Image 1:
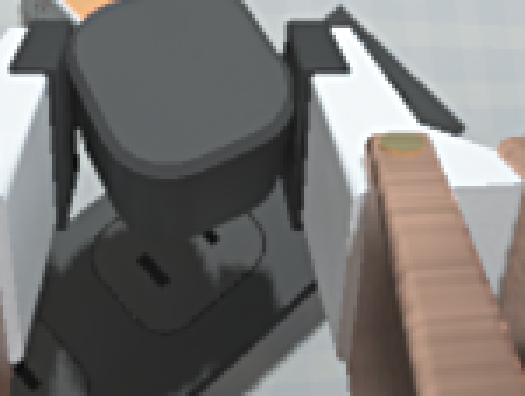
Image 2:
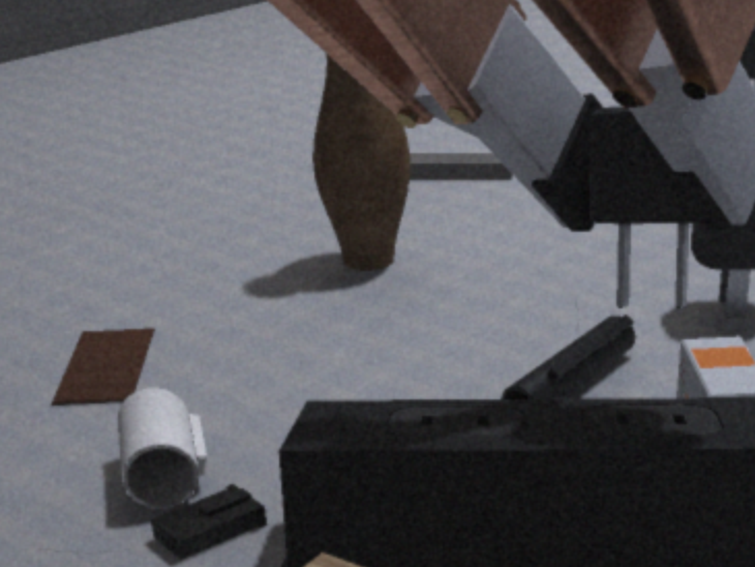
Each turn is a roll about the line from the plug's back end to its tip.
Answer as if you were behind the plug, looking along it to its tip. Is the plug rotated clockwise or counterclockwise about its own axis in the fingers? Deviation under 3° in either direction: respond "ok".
Counterclockwise
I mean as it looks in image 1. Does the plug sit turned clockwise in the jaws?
No
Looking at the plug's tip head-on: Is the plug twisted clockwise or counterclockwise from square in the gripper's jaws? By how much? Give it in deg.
26° clockwise
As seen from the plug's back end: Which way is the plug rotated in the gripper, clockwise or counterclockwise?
Counterclockwise
